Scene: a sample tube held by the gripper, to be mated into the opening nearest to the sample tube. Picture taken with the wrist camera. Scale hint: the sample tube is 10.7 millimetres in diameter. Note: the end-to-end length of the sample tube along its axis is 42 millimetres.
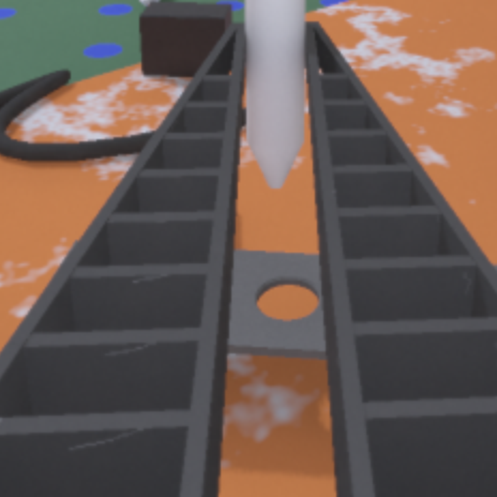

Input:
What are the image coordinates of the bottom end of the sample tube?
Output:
[275, 185]

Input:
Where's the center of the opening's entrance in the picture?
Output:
[288, 297]

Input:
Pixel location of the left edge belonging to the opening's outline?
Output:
[256, 297]

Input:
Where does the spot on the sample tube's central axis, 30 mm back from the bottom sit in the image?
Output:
[275, 35]

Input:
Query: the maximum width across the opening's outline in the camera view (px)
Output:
62 px

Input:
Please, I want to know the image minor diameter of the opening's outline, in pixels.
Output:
41 px

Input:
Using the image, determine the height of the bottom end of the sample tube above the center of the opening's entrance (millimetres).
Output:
33.2 mm

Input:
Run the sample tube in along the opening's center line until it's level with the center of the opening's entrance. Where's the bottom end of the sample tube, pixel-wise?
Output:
[276, 331]

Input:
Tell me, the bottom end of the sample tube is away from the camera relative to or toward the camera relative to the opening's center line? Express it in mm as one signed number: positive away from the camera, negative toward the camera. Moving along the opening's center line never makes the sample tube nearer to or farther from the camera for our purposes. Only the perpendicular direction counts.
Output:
-10.5

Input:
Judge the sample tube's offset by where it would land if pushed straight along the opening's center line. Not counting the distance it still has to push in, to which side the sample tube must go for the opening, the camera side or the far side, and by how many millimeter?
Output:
To the far side, 10.5 mm.
